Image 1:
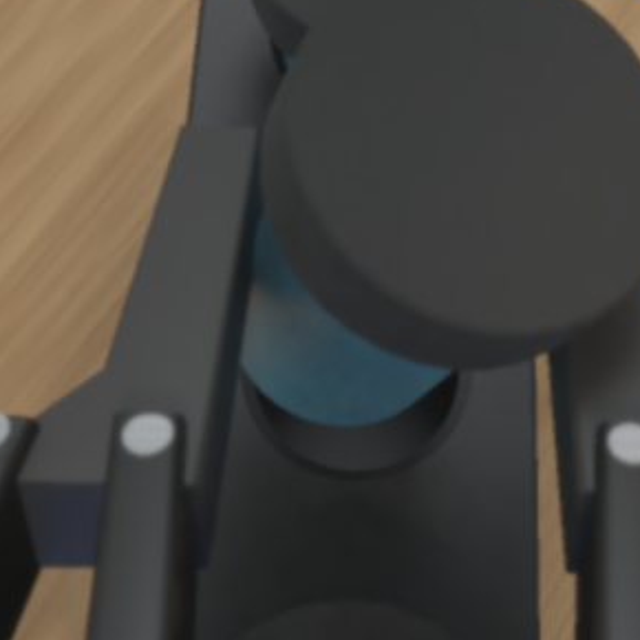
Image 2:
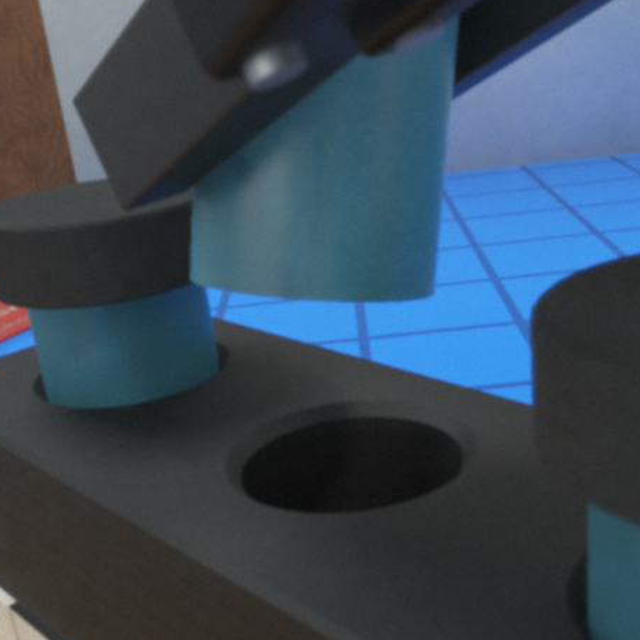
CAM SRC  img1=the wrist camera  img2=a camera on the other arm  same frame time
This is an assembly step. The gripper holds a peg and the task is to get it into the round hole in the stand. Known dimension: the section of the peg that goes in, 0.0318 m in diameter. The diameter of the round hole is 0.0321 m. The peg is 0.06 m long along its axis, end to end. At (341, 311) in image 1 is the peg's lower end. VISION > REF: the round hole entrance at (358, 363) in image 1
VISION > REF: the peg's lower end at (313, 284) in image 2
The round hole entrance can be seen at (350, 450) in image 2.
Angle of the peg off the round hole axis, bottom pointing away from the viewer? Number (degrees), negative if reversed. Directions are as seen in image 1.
-1
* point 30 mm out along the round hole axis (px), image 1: (366, 301)
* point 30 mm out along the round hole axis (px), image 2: (327, 244)
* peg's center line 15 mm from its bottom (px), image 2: (319, 166)
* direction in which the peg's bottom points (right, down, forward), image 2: [-0.06, 0.97, 0.25]
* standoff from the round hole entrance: 25 mm
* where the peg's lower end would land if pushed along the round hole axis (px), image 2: (333, 458)
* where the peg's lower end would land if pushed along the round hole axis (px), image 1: (337, 363)
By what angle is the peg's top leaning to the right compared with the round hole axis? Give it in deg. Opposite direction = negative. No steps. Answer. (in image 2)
10
